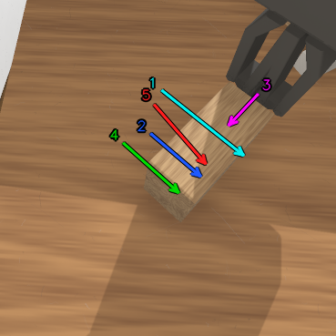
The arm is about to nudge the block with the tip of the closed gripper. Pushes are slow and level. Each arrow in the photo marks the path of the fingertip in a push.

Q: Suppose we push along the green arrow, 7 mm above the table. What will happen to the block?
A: It slides, and turns counterclockwise by about 50° (seen from above).
